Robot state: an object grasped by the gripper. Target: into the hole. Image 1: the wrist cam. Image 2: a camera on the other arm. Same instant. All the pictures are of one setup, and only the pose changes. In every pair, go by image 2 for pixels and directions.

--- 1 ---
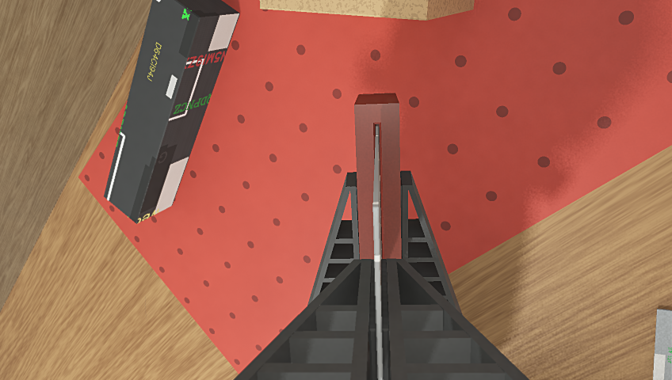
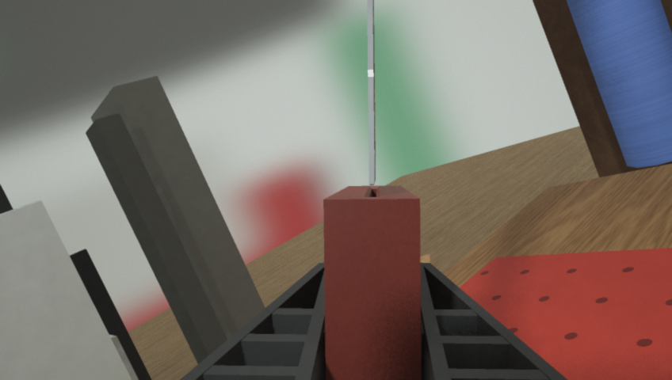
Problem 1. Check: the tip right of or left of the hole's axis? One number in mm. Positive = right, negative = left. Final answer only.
0.0

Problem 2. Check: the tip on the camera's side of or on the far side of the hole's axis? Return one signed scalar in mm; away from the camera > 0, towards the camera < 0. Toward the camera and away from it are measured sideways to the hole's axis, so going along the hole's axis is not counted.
-0.1
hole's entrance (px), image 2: [373, 190]
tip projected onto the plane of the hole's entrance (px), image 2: [373, 190]

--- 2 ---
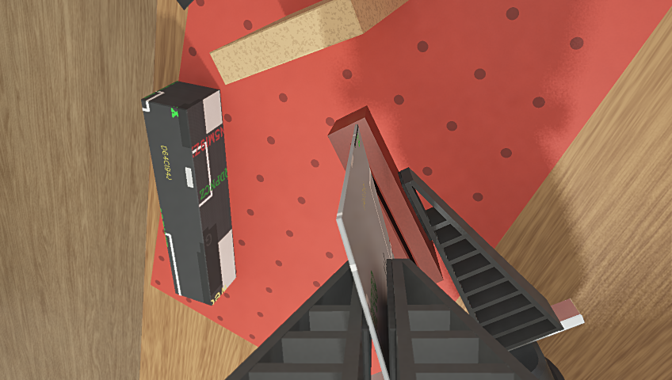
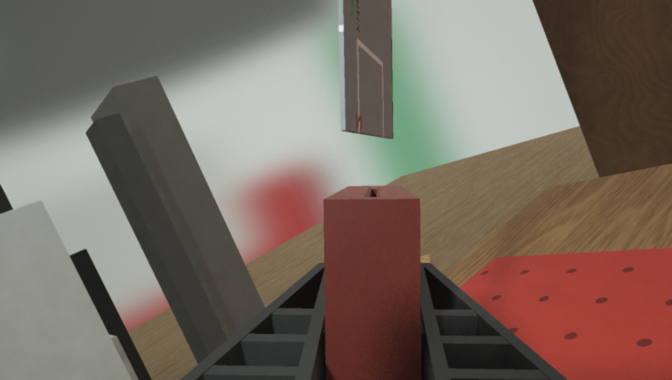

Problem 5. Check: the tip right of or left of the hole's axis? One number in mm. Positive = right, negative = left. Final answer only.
0.0

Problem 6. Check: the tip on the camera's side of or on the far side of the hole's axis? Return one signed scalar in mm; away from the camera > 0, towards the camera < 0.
8.0
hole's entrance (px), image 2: [373, 190]
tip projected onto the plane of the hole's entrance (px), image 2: [373, 189]
